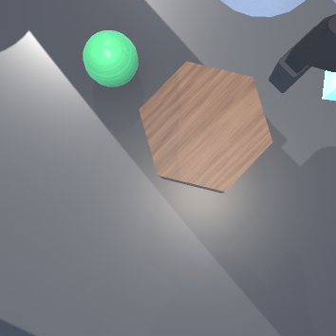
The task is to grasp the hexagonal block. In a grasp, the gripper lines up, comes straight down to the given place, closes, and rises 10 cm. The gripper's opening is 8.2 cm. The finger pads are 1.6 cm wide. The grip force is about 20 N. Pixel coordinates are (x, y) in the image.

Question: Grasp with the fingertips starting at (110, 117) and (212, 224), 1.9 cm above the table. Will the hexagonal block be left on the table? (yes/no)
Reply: yes
